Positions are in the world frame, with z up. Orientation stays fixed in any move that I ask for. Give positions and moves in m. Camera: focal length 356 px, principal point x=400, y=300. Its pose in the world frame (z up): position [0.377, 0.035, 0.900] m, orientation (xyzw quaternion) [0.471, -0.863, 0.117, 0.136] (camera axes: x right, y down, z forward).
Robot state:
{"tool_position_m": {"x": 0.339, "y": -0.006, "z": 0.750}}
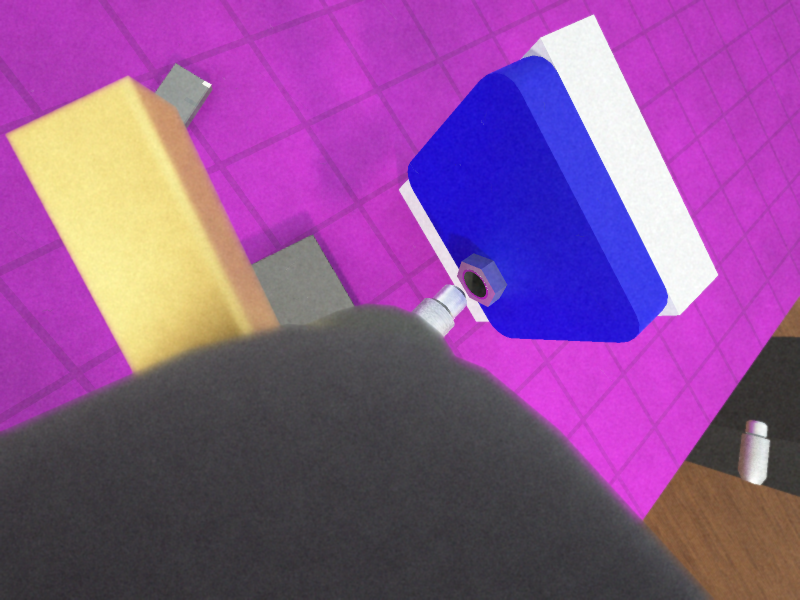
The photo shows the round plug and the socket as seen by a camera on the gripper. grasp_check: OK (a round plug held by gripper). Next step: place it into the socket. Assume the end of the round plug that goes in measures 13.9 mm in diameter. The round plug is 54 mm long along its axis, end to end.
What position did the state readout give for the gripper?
{"x": 0.339, "y": -0.006, "z": 0.750}

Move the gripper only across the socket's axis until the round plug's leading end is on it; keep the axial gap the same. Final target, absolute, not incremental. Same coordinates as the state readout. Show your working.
Now at {"x": 0.339, "y": -0.006, "z": 0.750}
Move by {"x": -0.001, "y": 0.000, "z": 0.000}
x: 0.339 - 0.001 = 0.338
y: -0.006 + 0.000 = -0.006
z: 0.750 + 0.000 = 0.750
Final answer: {"x": 0.338, "y": -0.006, "z": 0.750}
